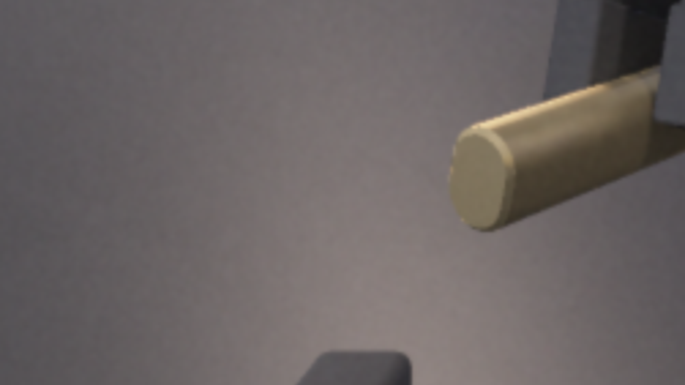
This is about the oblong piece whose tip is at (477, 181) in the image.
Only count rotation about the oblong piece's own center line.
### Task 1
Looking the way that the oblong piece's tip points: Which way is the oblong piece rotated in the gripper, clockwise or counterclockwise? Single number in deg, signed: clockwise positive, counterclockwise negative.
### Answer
-17

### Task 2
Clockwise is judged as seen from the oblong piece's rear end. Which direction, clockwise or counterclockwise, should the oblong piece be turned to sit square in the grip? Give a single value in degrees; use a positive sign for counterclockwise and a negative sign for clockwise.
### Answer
-17
